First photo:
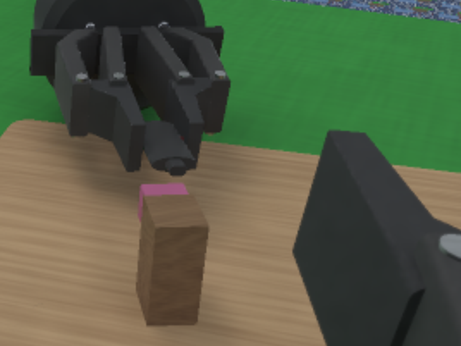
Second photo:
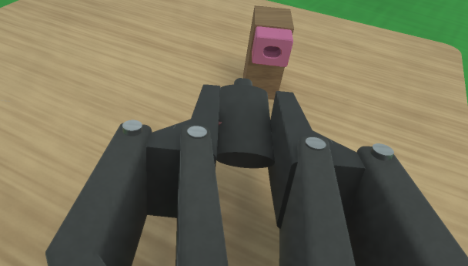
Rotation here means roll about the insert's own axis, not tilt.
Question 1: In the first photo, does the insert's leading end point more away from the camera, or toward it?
toward
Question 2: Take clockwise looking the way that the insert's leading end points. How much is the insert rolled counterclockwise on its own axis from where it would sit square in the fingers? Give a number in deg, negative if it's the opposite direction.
0
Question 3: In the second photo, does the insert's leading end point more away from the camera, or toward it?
away
